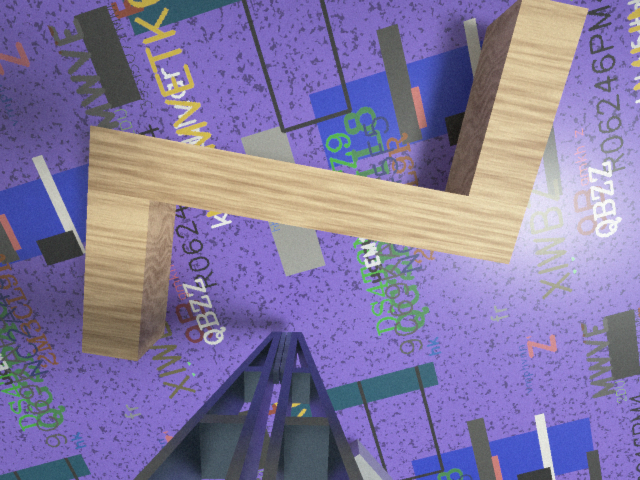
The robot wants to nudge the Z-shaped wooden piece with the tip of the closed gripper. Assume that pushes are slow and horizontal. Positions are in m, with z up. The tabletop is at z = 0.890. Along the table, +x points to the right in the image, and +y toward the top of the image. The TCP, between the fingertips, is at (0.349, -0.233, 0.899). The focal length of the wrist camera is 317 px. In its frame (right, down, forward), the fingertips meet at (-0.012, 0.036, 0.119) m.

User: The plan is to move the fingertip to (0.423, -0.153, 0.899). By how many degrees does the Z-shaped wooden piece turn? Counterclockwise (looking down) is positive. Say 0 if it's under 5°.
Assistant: 26

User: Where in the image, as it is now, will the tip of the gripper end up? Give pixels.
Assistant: (508, 112)
